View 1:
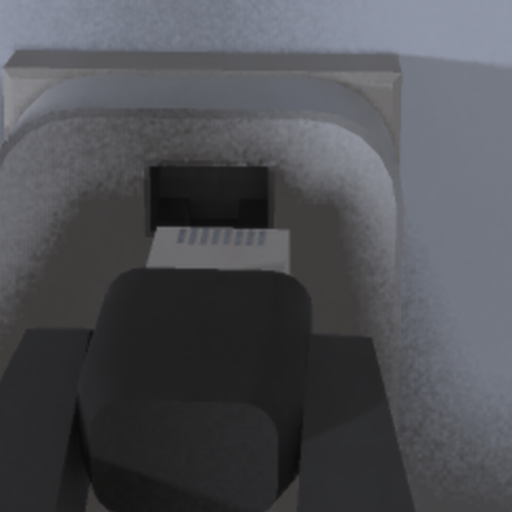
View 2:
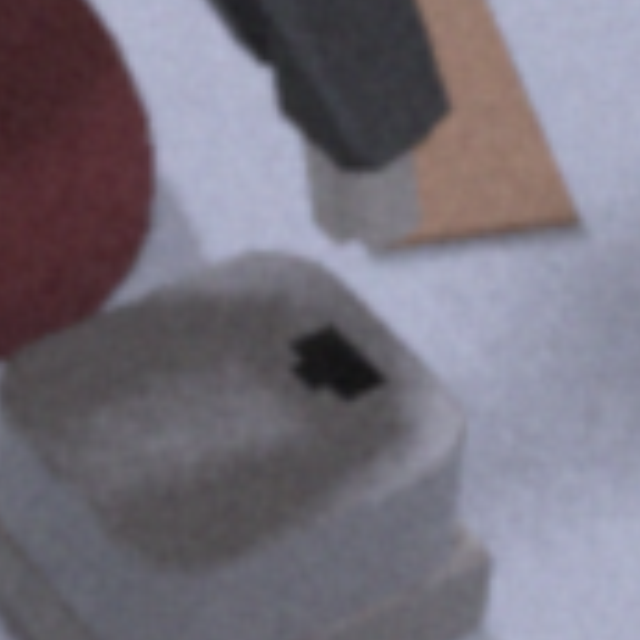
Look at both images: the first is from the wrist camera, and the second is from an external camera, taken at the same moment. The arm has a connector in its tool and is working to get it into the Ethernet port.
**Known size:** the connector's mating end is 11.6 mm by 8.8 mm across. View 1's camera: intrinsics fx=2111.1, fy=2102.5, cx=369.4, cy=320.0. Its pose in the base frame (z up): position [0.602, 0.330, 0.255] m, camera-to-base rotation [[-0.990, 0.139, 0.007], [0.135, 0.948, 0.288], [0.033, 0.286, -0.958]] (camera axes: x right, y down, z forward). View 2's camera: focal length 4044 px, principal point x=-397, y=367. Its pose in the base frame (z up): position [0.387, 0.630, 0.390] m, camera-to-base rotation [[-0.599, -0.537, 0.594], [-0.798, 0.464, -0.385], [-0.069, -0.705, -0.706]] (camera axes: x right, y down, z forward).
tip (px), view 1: x=223, y=261
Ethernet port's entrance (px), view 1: x=209, y=199
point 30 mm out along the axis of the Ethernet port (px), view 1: x=195, y=279
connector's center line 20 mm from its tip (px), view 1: x=204, y=360
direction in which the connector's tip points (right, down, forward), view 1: [0.02, -0.42, 0.91]
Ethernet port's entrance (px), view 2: x=338, y=363
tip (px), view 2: x=366, y=214
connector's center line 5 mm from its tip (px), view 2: x=362, y=183
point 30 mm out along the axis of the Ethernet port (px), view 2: x=354, y=174
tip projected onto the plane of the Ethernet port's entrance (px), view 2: x=352, y=373
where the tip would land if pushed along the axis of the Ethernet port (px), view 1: x=232, y=195
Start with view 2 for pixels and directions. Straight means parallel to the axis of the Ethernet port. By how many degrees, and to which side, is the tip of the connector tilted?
8° to the right
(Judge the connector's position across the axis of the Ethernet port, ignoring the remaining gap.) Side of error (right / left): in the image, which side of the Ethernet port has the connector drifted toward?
Right
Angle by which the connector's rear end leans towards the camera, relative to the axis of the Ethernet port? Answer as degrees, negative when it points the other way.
+3
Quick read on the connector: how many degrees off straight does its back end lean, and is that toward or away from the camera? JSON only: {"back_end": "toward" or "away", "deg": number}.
{"back_end": "toward", "deg": 3}
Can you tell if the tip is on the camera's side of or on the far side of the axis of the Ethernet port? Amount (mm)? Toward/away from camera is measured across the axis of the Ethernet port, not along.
camera's side, 1.5 mm
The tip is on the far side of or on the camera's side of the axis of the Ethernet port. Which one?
camera's side
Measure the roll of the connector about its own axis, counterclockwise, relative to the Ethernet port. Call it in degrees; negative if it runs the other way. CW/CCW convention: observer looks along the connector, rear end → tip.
0
